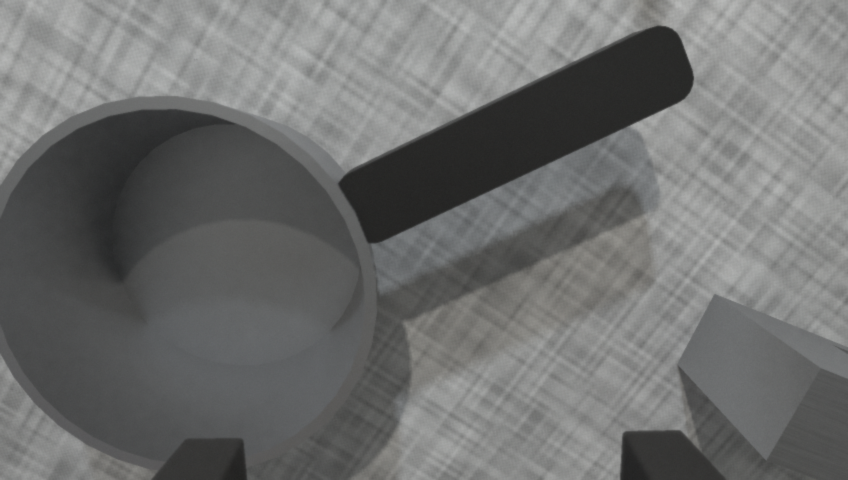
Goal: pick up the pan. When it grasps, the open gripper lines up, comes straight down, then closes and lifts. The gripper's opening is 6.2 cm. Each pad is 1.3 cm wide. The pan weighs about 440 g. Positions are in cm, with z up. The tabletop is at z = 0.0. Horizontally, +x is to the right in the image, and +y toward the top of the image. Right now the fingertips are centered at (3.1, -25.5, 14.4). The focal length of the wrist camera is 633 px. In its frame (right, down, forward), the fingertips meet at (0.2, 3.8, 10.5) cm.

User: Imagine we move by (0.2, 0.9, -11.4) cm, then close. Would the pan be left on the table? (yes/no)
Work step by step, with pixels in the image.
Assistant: Open fingertips: (343, 252) and (526, 248)
Their height above the table: 3.0 cm
Way in: clear.
The fingers overlap it by 3.2 cm from their tips.
Width at the pads: 0.8 cm
Once gripped, the pads press on it about 10° from head-on.
Weight: about 440 g
Center of mass: (236, 256), 4.8 cm horizontally from the middle of where it's gripped
The pads can hold that.
Answer: no

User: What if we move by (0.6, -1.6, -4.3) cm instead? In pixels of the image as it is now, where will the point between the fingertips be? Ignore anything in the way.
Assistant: (456, 424)

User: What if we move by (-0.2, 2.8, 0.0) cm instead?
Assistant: (418, 309)

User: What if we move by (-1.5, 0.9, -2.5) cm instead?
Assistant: (357, 358)

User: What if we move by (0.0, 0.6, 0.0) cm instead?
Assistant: (433, 439)
